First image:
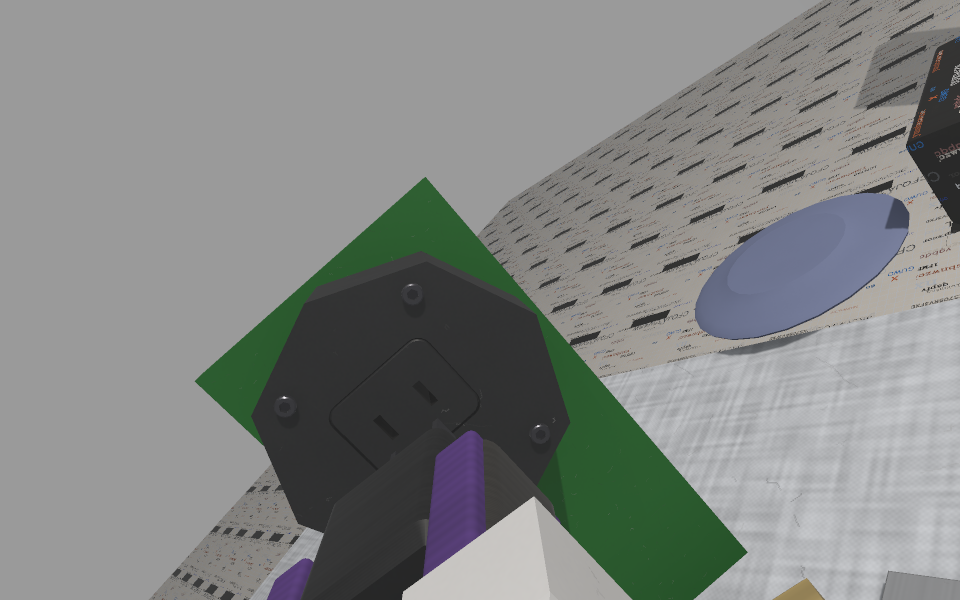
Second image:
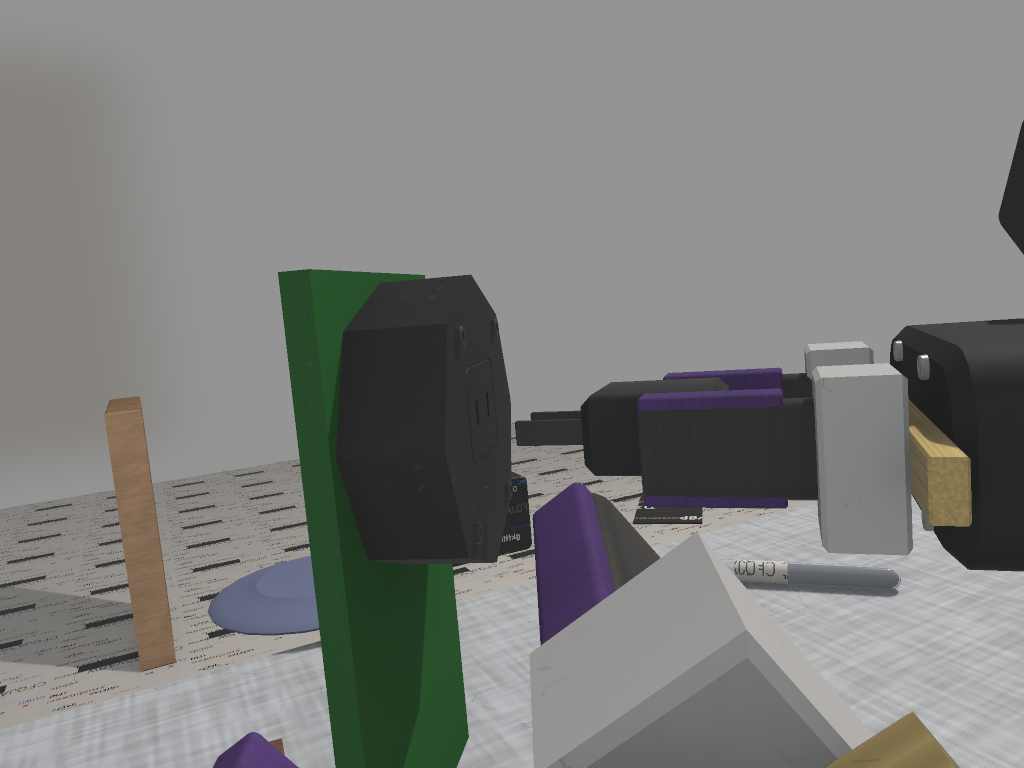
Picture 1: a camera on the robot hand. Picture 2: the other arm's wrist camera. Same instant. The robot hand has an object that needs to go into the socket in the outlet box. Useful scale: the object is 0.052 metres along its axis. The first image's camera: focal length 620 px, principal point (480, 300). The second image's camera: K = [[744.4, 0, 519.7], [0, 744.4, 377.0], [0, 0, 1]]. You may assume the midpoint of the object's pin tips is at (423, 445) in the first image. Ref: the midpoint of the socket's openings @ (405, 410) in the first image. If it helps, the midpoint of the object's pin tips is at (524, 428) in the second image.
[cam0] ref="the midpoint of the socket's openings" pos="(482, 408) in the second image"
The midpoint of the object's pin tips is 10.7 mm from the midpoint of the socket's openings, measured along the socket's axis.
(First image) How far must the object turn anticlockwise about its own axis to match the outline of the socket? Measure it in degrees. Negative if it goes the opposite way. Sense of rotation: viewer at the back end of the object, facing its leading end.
0
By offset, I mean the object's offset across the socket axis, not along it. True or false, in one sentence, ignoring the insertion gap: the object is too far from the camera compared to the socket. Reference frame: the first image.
True, it is too far from the camera.
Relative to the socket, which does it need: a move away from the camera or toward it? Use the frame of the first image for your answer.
toward
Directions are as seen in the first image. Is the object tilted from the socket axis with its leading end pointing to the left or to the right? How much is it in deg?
8 deg right
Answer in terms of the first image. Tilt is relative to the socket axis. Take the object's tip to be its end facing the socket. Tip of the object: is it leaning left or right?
Right.
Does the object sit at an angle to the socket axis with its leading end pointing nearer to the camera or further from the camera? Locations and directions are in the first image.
Nearer
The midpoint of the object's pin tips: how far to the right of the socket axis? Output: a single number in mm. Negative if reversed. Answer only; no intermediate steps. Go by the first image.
3.4
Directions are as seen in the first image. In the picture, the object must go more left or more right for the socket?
More left
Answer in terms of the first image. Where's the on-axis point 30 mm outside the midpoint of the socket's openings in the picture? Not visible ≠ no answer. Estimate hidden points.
(409, 463)
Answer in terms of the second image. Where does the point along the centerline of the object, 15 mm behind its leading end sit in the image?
(579, 427)
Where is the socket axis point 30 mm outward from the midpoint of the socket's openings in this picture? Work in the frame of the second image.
(595, 402)
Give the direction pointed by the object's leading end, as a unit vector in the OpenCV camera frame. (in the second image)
[-0.94, 0.05, 0.34]
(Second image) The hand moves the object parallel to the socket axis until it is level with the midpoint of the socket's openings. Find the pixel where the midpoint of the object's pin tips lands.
(484, 430)
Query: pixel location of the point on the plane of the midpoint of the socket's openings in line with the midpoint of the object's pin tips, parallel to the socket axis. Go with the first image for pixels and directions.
(421, 427)
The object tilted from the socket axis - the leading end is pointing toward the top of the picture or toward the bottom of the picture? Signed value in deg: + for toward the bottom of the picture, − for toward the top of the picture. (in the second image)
-1
